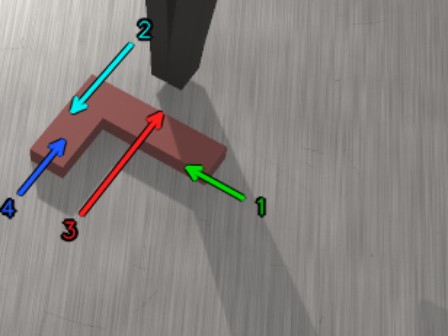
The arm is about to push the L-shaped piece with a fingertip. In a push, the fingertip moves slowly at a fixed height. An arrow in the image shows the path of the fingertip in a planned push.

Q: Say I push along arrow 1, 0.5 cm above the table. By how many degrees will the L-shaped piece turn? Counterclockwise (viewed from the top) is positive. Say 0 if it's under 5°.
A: 0
